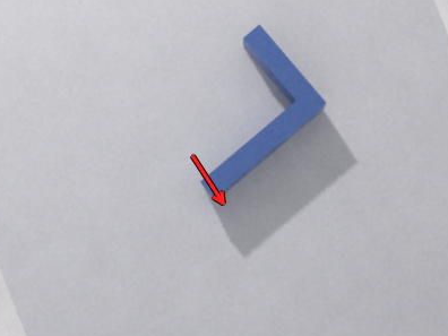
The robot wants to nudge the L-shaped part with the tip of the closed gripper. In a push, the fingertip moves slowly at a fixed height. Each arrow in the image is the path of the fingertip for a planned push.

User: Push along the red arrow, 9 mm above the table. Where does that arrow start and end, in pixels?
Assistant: From (193, 156) to (222, 202)

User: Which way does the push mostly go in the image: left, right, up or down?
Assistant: down

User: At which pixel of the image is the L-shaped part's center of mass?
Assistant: (268, 116)

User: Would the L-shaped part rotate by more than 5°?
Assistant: Yes
